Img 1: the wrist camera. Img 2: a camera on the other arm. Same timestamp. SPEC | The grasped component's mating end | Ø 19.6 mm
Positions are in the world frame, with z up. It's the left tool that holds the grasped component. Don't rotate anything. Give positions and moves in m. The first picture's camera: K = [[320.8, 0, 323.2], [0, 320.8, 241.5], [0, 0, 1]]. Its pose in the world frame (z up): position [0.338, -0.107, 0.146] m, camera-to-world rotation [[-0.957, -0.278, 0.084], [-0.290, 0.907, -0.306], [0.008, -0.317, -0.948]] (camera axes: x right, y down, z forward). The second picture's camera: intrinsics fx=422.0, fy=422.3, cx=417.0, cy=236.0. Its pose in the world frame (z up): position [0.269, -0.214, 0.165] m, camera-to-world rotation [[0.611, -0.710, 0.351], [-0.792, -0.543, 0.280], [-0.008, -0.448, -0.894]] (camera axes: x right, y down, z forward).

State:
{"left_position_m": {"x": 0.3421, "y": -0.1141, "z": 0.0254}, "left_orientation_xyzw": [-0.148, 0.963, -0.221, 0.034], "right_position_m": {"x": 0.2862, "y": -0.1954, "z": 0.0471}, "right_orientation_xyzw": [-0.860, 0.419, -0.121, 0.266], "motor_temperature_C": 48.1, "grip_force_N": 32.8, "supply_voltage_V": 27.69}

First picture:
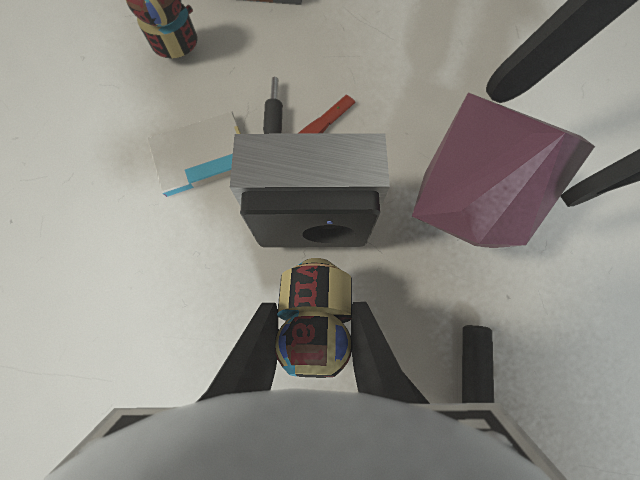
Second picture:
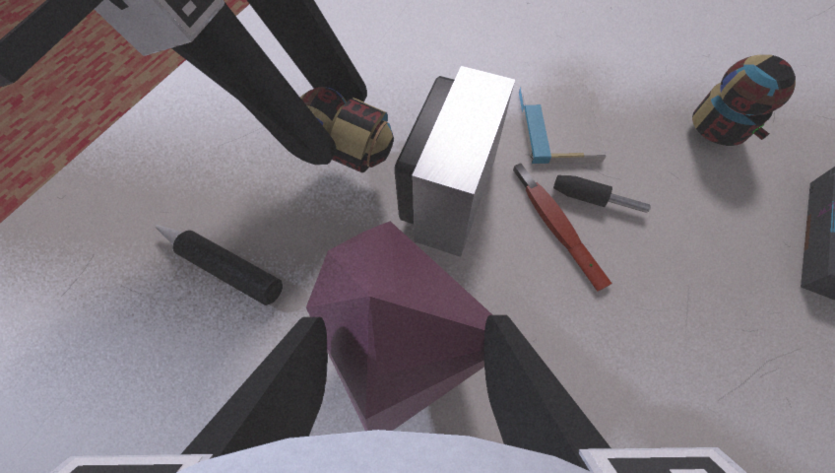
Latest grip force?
32.8 N

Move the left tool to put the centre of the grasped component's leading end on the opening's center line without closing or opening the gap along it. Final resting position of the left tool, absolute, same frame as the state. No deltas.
{"x": 0.3377, "y": -0.1155, "z": 0.0253}
